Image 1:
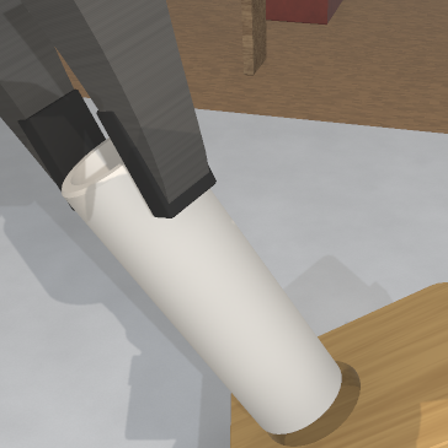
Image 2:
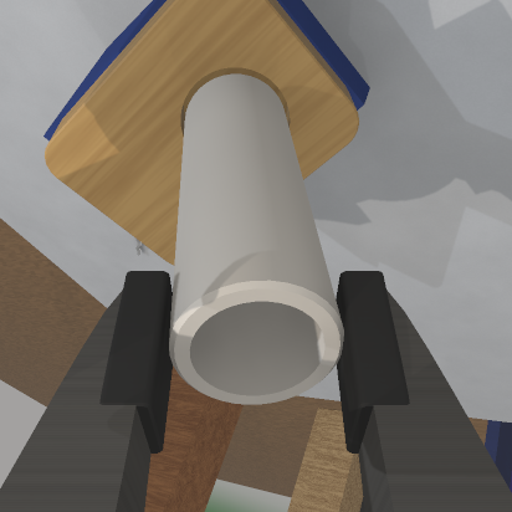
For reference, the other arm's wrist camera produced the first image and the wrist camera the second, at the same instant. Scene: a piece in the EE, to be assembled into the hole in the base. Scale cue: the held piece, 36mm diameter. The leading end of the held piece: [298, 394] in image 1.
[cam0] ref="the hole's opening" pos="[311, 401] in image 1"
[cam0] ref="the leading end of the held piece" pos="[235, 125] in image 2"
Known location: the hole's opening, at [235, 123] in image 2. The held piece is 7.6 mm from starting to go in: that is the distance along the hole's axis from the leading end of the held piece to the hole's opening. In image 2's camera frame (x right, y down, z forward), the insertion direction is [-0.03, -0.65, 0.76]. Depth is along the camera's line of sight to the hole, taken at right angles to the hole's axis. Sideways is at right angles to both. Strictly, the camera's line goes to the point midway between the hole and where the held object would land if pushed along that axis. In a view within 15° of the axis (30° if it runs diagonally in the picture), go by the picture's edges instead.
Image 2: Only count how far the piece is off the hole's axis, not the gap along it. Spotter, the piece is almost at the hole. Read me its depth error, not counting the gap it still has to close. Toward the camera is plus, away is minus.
+3 mm

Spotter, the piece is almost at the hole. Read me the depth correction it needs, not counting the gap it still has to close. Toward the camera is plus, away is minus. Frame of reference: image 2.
-3 mm

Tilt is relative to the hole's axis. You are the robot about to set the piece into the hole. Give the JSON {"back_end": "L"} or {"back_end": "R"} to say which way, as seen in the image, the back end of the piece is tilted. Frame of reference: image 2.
{"back_end": "R"}

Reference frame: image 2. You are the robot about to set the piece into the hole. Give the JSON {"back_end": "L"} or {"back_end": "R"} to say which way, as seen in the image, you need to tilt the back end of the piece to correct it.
{"back_end": "L"}

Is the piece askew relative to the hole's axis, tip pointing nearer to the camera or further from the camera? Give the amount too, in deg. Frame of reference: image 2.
0°

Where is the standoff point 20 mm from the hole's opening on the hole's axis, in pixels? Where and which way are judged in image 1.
[286, 367]

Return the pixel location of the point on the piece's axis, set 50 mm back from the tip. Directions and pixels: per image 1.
[223, 299]

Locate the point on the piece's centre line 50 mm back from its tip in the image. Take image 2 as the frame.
[242, 198]

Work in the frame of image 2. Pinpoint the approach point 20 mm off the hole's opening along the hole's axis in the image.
[235, 147]

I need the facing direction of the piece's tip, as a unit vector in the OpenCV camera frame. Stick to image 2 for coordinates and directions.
[-0.07, -0.65, 0.75]

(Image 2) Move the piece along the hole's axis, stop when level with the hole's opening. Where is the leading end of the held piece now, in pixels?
[235, 117]

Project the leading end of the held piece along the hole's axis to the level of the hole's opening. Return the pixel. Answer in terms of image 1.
[307, 407]
